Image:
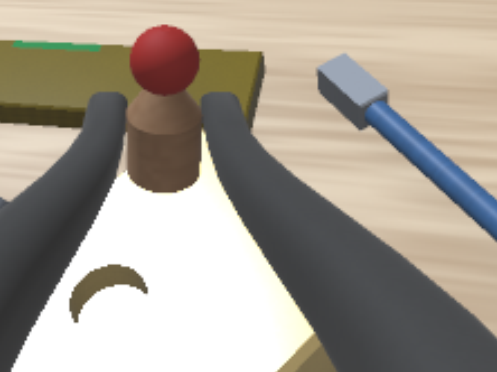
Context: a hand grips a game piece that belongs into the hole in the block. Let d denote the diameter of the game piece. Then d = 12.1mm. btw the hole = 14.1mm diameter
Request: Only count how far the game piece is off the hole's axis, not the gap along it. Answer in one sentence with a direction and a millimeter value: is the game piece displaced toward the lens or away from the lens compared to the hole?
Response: It is displaced 4 mm away from the lens.
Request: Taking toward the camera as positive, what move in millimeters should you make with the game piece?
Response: 4 mm
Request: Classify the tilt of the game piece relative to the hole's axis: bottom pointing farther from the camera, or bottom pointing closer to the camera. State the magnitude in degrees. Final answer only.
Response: 10 degrees closer
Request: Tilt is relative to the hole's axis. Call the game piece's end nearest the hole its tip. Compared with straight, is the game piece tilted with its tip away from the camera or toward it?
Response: It's tilted with its tip toward the camera.
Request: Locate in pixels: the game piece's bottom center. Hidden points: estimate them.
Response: (163, 172)
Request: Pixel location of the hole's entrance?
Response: (108, 299)
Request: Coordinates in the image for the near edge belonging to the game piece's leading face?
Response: (173, 193)
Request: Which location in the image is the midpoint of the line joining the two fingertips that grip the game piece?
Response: (163, 103)
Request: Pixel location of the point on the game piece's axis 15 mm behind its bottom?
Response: (164, 94)
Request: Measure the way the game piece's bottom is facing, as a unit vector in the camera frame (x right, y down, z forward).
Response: [0.00, 0.90, 0.43]
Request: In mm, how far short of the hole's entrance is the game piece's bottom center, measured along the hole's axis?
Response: 22 mm
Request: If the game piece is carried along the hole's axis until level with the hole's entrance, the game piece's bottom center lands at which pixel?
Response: (184, 253)
